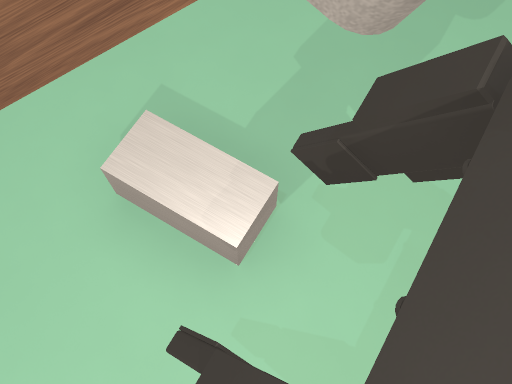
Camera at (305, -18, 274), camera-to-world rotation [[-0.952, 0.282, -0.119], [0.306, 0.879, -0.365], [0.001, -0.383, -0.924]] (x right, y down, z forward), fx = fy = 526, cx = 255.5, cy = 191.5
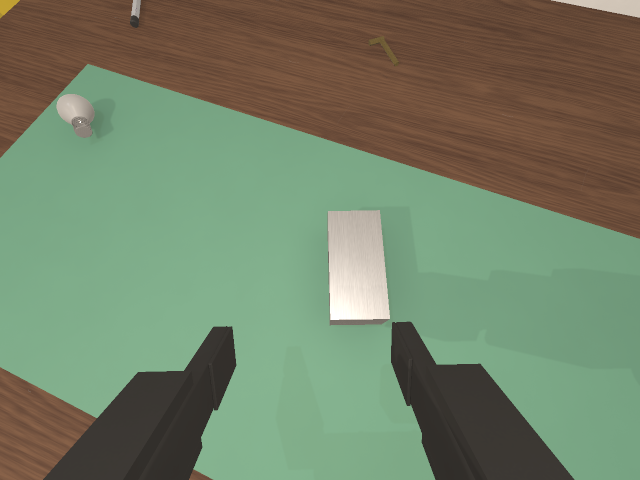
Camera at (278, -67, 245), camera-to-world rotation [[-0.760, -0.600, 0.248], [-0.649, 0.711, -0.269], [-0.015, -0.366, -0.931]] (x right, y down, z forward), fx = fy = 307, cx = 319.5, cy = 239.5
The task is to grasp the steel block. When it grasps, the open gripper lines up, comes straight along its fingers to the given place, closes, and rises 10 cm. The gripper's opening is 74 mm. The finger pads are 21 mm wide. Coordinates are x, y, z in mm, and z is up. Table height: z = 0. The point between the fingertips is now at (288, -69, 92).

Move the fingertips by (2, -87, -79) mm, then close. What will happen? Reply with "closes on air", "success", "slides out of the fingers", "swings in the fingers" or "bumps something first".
bumps something first
